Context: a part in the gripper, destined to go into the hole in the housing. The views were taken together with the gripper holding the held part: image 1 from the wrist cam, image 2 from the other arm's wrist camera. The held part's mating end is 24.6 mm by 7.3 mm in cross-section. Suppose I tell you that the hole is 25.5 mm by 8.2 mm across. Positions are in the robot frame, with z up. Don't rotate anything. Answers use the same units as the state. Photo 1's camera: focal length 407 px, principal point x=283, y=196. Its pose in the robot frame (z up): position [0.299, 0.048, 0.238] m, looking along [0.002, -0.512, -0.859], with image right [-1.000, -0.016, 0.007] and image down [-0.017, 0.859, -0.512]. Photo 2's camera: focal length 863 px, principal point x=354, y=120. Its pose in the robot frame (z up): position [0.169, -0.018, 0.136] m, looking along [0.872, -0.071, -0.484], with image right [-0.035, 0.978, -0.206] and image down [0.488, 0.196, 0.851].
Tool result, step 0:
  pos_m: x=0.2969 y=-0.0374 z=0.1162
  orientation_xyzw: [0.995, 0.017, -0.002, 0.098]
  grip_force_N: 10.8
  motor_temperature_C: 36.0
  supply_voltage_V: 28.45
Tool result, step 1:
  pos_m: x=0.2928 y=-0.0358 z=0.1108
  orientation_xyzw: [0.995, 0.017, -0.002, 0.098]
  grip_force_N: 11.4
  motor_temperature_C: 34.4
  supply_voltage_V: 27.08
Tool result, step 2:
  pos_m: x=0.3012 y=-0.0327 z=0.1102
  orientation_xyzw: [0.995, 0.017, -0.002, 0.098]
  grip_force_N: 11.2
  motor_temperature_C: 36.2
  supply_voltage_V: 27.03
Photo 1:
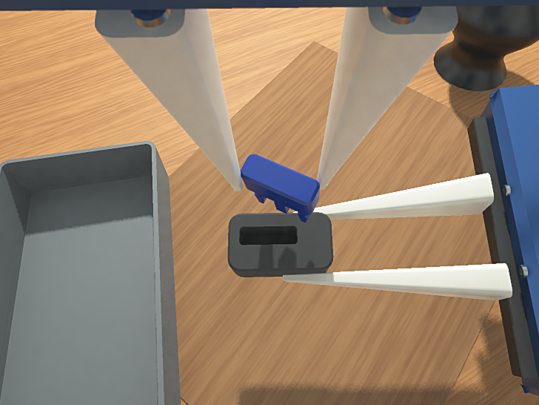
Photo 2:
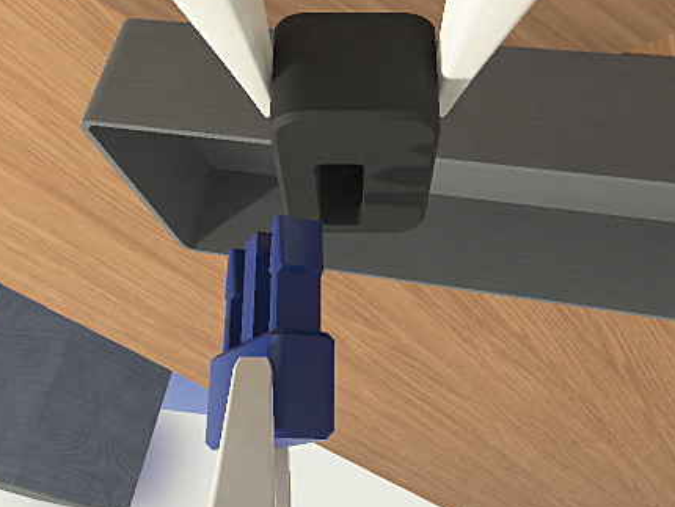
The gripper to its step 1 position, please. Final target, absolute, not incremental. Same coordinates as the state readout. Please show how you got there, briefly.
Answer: Now at x=0.3012 y=-0.0327 z=0.1102
Move by x=-0.0084 y=-0.0031 z=0.0006
x: 0.3012 - 0.0084 = 0.2928
y: -0.0327 - 0.0031 = -0.0358
z: 0.1102 + 0.0006 = 0.1108
Answer: x=0.2928 y=-0.0358 z=0.1108

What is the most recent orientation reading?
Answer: [0.995, 0.017, -0.002, 0.098]

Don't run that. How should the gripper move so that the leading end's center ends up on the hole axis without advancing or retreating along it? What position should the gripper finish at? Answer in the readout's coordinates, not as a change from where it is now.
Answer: x=0.3085 y=-0.0220 z=0.1080
